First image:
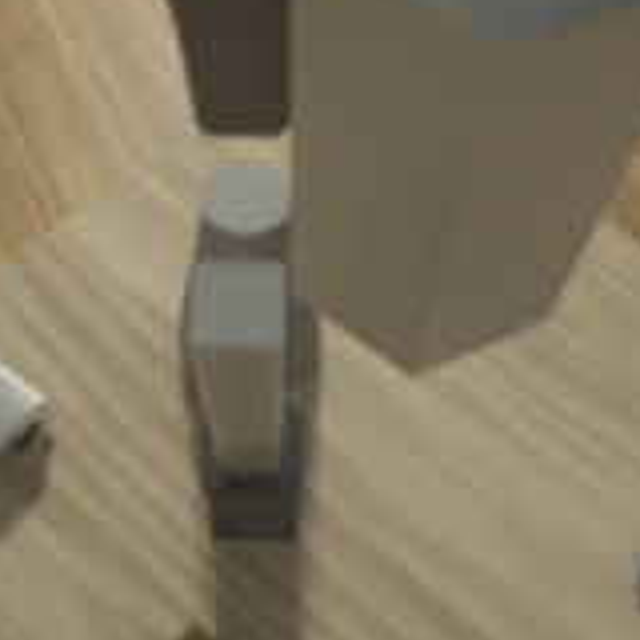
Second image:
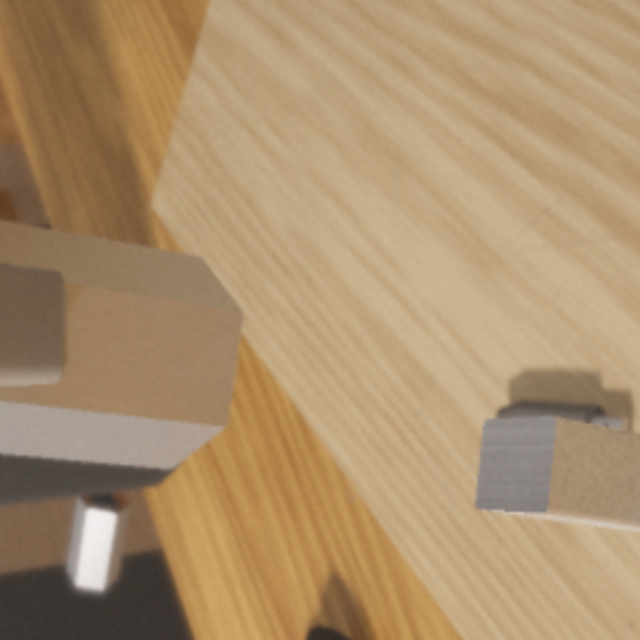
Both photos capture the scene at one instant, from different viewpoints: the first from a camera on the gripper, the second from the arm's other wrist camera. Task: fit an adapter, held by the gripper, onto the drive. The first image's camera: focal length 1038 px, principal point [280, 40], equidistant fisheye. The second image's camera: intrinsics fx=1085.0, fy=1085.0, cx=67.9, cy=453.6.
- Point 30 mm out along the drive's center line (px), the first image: [225, 163]
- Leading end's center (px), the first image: [424, 243]
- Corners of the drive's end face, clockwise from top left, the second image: [483, 418], [556, 416], [547, 514], [474, 509]
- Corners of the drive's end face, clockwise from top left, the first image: [193, 261], [284, 263], [282, 348], [189, 345]
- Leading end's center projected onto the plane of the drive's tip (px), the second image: [416, 405]
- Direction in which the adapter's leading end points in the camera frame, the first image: [0.01, 0.62, 0.79]
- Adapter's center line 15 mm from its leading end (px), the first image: [450, 136]
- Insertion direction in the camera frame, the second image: [0.91, 0.13, 0.38]
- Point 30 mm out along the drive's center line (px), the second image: [260, 423]
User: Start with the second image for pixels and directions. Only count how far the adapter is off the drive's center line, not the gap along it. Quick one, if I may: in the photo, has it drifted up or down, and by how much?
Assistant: Up, 4.4 mm
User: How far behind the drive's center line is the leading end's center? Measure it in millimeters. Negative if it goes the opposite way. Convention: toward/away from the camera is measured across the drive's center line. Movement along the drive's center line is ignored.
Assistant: 16.0
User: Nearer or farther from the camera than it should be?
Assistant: farther
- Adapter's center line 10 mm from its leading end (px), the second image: [101, 352]
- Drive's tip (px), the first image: [237, 304]
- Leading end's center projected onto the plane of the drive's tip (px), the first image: [386, 365]
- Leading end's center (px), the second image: [188, 364]
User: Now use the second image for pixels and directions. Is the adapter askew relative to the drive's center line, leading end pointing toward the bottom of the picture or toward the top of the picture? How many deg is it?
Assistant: 2 deg up
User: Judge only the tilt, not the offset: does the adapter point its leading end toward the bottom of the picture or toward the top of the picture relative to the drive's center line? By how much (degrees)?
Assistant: 2 deg up
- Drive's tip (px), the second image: [514, 464]
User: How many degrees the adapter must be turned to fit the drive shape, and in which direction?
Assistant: 22° clockwise
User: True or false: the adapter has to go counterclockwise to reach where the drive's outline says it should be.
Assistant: False.
